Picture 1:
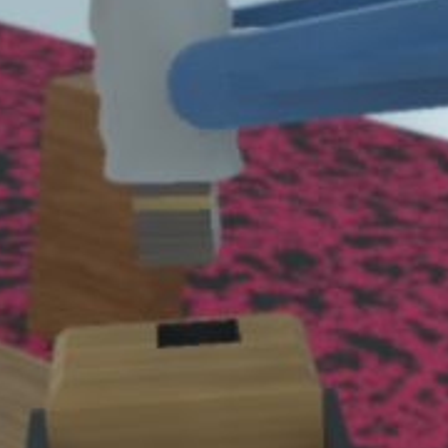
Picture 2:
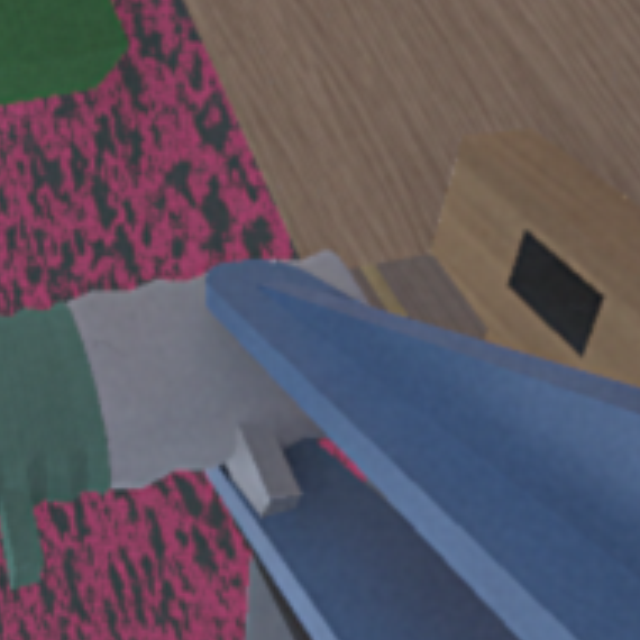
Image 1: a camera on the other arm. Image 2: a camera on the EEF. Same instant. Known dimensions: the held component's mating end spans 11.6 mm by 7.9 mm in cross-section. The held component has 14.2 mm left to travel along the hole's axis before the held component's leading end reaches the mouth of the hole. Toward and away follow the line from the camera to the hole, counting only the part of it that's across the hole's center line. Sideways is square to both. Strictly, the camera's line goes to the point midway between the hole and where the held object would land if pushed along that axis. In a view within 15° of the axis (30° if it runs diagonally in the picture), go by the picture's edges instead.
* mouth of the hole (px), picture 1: (198, 333)
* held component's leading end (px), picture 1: (181, 255)
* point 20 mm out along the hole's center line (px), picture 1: (190, 214)
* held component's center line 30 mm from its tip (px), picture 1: (164, 66)
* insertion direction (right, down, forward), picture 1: [0.04, 0.94, 0.34]
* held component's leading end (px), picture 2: (450, 311)
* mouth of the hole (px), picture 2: (552, 290)
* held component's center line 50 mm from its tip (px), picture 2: (65, 393)
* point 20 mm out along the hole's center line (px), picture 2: (427, 315)
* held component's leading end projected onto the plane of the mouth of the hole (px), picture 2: (536, 294)
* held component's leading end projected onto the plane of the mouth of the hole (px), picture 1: (186, 339)

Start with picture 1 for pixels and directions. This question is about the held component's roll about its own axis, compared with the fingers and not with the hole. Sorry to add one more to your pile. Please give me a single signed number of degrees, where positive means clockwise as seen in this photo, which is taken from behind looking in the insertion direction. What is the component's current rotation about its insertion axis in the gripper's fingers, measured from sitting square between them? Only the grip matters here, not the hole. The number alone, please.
30.1

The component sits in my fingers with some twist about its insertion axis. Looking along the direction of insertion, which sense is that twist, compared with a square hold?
Clockwise

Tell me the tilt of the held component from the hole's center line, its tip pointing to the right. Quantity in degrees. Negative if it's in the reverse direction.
+1.1

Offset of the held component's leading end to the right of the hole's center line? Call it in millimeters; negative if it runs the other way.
-1.9

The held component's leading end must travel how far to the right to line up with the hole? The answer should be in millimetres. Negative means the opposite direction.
+1.9

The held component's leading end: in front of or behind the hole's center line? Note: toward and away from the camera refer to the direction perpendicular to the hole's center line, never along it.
in front

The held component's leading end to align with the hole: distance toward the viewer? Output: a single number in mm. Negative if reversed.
-2.3

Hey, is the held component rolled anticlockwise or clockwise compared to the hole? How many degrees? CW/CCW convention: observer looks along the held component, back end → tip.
clockwise, 10.5°

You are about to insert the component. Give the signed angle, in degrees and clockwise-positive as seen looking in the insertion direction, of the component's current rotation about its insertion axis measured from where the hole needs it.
+10.5°

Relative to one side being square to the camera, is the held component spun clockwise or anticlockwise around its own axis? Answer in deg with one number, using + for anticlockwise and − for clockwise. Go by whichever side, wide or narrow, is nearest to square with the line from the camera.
-10.7

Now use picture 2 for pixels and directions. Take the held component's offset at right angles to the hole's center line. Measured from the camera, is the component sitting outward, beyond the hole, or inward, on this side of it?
Outward

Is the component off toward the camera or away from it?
away
